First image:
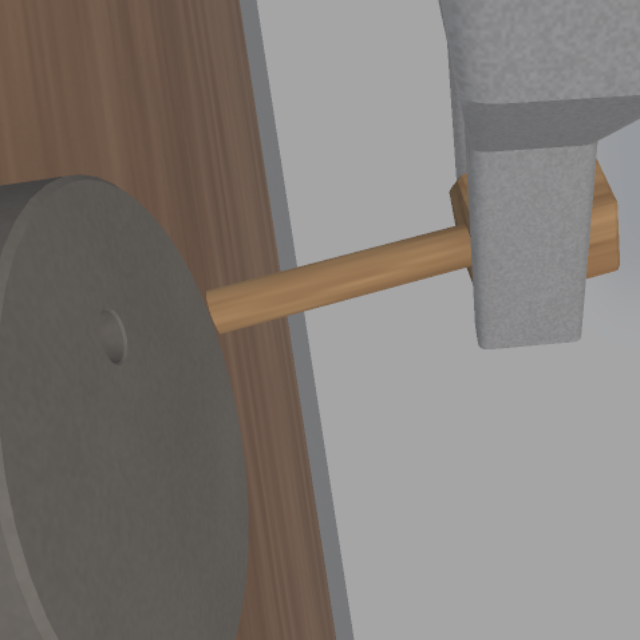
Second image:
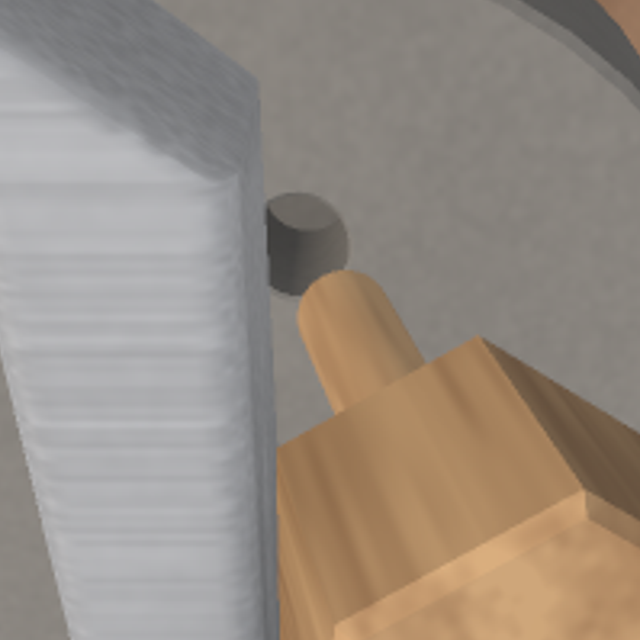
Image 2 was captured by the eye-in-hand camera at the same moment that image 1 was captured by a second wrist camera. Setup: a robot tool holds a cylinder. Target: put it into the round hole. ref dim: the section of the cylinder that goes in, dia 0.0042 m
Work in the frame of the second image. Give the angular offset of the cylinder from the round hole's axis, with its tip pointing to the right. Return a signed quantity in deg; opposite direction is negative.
-10

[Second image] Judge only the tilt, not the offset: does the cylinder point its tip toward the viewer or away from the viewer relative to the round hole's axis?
away
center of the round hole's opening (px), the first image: [113, 336]
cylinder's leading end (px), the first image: [214, 312]
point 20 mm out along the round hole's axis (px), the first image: [335, 302]
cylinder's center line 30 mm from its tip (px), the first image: [518, 231]
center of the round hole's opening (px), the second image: [298, 248]
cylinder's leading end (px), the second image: [344, 317]
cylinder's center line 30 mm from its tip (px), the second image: [493, 612]
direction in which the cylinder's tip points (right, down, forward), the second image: [-0.18, -0.52, 0.83]
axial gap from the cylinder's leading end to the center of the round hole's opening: 8.5 mm
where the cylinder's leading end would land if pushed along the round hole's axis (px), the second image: [347, 259]
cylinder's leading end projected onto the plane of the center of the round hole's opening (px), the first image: [122, 326]

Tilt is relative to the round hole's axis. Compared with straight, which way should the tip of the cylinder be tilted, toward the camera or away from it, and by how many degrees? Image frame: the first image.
Away from the camera, 8°
